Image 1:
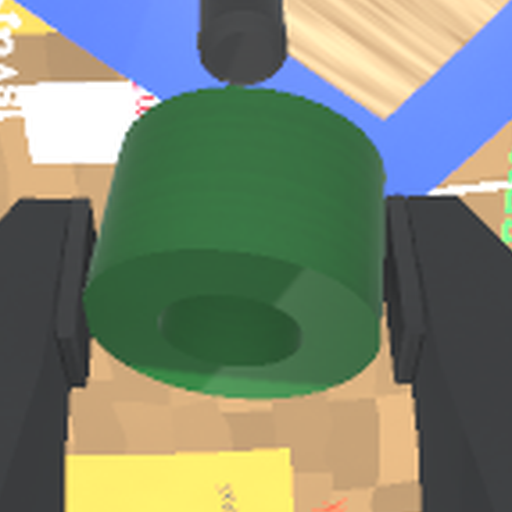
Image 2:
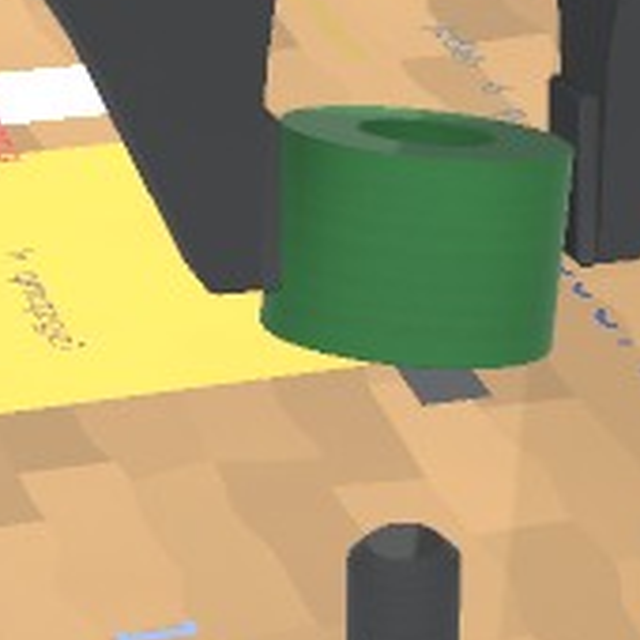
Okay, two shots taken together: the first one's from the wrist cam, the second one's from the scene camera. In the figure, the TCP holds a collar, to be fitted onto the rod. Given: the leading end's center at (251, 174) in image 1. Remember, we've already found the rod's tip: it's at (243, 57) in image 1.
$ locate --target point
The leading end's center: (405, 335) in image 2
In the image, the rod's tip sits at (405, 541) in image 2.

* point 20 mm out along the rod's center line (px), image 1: (250, 160)
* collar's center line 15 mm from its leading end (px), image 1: (235, 296)
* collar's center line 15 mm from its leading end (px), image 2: (422, 175)
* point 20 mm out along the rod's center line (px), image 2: (409, 350)
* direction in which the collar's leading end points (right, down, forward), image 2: [-0.11, 0.99, 0.12]
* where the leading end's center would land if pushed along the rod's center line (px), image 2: (401, 536)
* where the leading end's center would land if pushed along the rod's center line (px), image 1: (244, 64)
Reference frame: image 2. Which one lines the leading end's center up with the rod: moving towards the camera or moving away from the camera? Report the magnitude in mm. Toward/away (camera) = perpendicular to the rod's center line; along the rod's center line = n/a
towards, 1 mm
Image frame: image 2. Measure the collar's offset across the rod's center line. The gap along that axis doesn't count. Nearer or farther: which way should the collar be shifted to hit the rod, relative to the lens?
Nearer
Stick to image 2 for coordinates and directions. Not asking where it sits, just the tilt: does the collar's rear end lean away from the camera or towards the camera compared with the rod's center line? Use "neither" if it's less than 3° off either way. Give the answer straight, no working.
away
